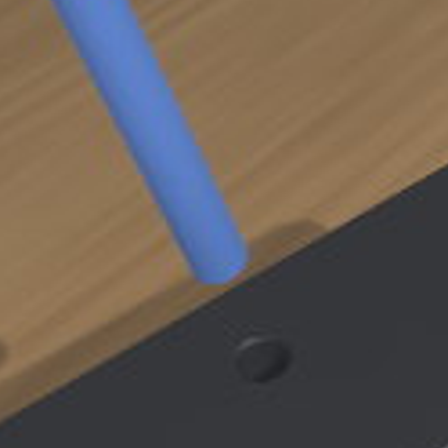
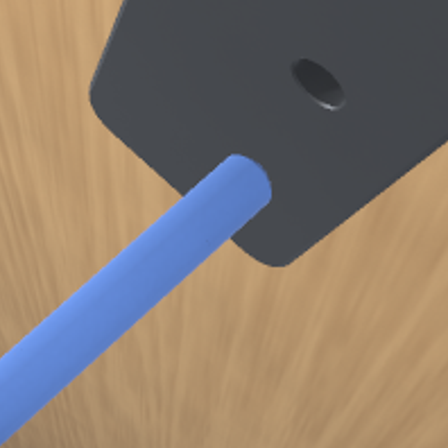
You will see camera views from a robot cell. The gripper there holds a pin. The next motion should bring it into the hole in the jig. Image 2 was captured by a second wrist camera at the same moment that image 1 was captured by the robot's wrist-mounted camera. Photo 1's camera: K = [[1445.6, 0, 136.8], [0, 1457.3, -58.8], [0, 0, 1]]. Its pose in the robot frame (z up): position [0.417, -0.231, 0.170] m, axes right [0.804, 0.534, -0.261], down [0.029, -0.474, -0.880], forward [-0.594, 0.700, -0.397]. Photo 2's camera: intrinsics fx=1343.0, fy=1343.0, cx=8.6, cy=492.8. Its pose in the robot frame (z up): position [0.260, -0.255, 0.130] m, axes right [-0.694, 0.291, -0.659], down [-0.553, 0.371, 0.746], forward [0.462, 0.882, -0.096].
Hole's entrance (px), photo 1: [261, 359]
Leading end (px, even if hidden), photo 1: [222, 265]
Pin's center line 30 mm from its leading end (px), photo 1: [125, 71]
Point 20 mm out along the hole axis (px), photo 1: [220, 218]
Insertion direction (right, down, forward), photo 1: [0.26, 0.88, 0.40]
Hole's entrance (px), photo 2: [317, 84]
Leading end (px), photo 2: [253, 175]
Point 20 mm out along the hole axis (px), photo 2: [203, 213]
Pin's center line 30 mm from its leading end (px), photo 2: [64, 344]
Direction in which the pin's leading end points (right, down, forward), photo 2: [0.71, -0.65, 0.27]
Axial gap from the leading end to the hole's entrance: 13.3 mm
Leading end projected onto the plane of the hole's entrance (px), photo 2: [329, 89]
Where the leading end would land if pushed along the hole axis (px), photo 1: [249, 357]
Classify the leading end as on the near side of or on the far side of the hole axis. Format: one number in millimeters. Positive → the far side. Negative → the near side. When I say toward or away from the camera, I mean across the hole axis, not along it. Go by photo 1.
1.0
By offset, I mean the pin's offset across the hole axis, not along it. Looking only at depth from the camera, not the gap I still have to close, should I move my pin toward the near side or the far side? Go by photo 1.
Toward the near side.
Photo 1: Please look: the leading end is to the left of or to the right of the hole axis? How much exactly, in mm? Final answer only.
Left, 1.3 mm
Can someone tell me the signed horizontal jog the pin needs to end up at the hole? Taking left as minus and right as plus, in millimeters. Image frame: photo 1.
+1.3 mm
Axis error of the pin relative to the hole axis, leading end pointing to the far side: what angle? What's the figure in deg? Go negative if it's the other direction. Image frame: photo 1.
9.0
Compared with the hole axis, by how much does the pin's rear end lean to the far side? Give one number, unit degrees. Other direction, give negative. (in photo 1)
-9.0
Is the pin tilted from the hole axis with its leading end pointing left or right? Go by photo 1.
Right
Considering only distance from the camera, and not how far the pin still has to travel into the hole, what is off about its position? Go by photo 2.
It is too close to the camera
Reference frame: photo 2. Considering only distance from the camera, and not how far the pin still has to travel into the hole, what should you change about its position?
Move it farther from the camera
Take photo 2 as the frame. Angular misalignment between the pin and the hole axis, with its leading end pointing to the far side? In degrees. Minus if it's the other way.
9.9
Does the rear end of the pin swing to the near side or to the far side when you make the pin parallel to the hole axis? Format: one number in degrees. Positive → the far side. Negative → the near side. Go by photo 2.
9.9
